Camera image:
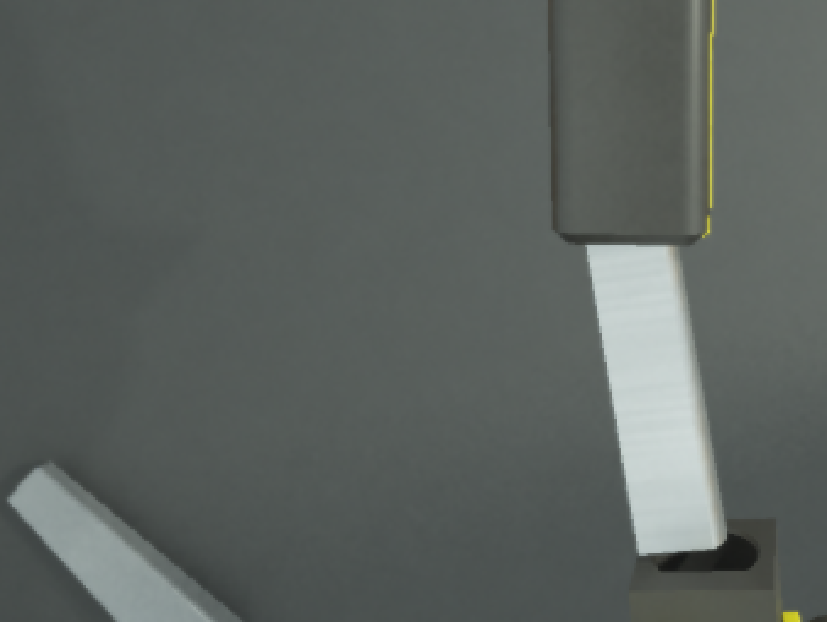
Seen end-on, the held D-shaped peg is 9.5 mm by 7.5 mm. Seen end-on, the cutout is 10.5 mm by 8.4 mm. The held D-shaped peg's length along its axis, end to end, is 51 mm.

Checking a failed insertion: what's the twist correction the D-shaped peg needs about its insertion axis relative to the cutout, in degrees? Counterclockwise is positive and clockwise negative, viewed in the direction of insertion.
5°
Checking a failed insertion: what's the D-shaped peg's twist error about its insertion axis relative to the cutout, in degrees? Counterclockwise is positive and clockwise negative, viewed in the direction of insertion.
-5°
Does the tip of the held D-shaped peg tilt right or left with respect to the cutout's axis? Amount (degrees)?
5° right
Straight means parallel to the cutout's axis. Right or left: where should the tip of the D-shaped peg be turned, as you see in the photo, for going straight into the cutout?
left
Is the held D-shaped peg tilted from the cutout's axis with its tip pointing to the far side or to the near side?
near side
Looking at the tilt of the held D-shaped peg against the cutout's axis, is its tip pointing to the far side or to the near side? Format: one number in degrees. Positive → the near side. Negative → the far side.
+10
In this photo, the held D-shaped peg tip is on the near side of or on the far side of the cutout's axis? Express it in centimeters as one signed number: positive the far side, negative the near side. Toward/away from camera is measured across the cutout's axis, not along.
+0.03
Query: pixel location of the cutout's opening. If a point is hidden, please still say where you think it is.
(705, 552)
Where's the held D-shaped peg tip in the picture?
(682, 544)
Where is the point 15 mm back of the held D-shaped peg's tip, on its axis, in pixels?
(657, 401)
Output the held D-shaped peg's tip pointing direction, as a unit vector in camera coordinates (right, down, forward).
[0.17, 0.99, 0.02]
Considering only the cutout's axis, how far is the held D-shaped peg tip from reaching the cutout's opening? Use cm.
0.10 cm
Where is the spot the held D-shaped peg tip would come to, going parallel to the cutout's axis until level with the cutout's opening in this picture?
(682, 553)
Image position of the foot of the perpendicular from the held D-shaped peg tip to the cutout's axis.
(705, 543)
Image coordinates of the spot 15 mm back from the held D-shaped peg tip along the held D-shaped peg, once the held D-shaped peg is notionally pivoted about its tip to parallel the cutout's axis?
(670, 407)
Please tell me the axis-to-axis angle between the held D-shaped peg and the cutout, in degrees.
11
